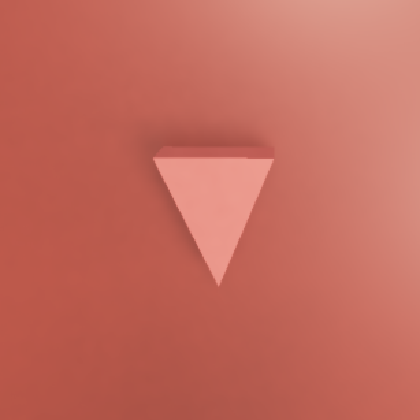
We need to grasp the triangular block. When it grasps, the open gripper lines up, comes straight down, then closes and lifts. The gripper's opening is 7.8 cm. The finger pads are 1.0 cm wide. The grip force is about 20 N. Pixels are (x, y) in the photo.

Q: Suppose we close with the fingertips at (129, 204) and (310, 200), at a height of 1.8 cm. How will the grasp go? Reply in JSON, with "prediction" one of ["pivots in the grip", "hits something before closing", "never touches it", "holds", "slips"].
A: {"prediction": "holds"}
